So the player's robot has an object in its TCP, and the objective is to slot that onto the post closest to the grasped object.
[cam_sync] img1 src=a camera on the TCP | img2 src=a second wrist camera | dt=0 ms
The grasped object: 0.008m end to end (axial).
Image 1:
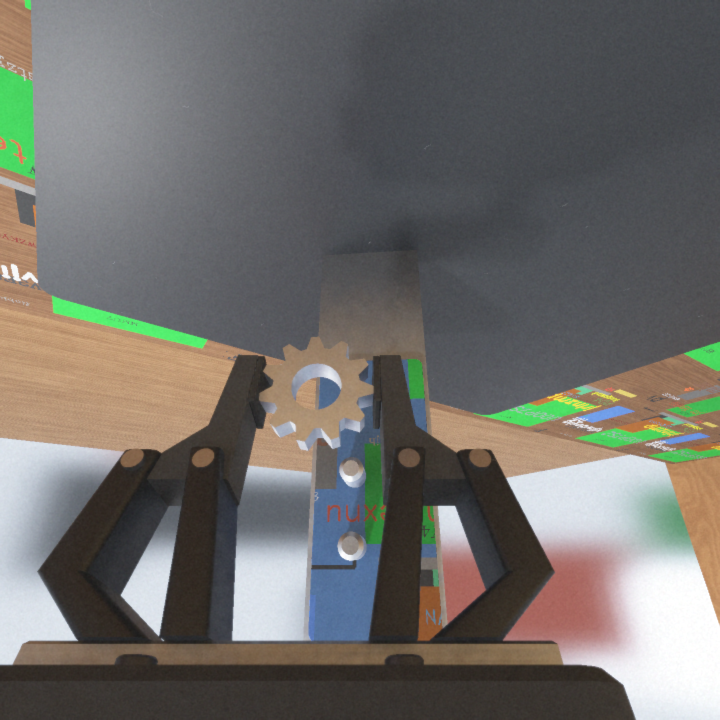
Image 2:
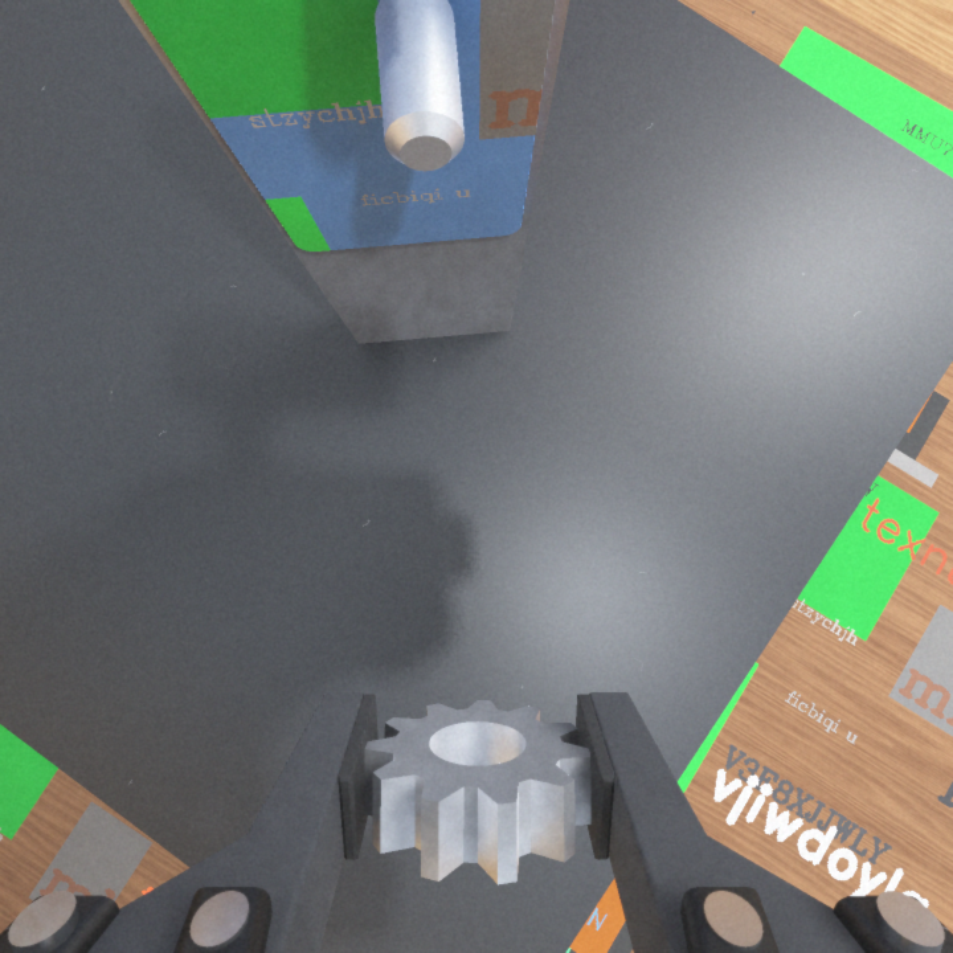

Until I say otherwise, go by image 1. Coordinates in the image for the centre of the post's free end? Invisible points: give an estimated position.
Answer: (350, 468)
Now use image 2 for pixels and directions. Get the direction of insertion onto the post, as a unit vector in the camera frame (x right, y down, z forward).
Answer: [-0.09, -0.99, 0.07]
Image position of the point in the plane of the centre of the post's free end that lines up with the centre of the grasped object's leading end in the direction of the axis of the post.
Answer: (429, 169)
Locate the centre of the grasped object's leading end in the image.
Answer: (477, 741)
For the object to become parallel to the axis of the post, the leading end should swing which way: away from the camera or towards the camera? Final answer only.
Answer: Away
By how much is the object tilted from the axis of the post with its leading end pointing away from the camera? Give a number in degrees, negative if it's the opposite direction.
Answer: -2
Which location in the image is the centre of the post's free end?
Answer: (425, 154)
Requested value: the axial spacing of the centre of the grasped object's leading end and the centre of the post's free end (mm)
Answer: 82 mm
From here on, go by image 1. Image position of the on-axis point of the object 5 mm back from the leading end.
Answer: (317, 391)
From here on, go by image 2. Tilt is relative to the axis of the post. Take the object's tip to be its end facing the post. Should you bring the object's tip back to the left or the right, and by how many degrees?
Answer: The left, 5°
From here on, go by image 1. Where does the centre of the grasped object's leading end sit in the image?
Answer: (319, 398)
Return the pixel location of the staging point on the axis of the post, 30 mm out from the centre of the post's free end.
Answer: (342, 453)
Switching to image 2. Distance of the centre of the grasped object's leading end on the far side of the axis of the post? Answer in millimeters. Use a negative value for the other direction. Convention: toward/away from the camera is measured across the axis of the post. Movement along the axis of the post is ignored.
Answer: 3
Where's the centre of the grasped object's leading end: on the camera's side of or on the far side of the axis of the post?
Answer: Far side
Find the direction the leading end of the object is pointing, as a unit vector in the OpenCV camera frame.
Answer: [0.00, -1.00, 0.04]
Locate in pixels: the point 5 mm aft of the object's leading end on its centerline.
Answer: (477, 779)
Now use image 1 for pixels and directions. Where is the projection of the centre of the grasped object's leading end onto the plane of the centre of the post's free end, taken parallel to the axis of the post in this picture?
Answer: (350, 460)
